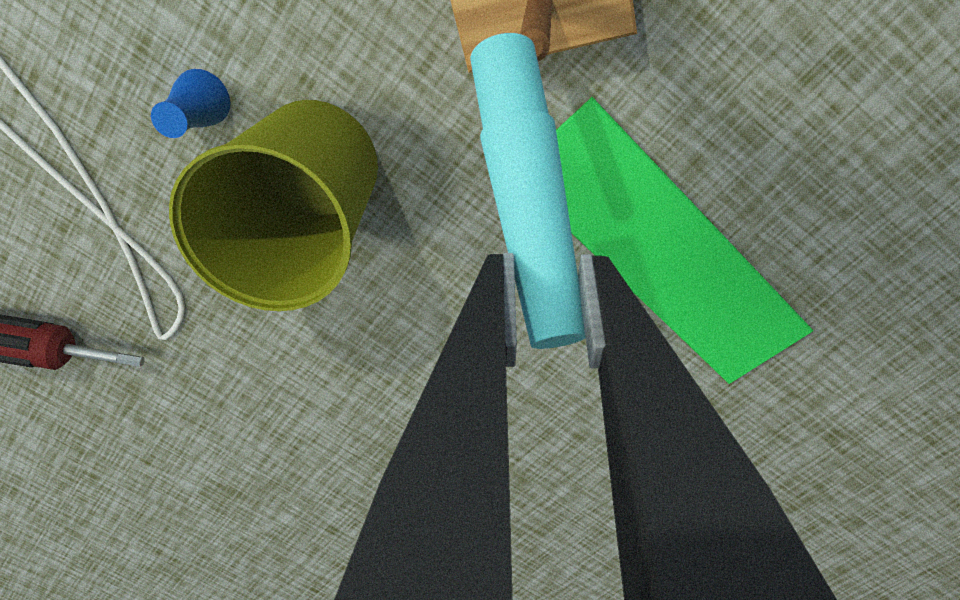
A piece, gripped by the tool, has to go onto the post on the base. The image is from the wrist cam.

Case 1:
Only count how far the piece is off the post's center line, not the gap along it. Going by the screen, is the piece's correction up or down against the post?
The correction is down on the screen.

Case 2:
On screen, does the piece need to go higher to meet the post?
No

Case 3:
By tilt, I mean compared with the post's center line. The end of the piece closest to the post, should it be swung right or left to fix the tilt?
It should be swung right.

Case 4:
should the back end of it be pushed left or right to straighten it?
left

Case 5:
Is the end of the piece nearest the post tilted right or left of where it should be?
left

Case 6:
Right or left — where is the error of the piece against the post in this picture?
Left

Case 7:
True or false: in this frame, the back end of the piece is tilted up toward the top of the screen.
False

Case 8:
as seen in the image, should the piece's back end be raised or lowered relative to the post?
it should be raised.
